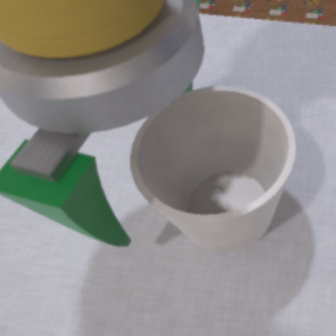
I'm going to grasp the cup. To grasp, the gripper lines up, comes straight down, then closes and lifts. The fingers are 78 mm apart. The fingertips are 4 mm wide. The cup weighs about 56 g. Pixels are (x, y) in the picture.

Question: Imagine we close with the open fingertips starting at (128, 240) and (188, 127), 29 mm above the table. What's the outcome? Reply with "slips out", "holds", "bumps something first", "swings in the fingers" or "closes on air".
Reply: slips out
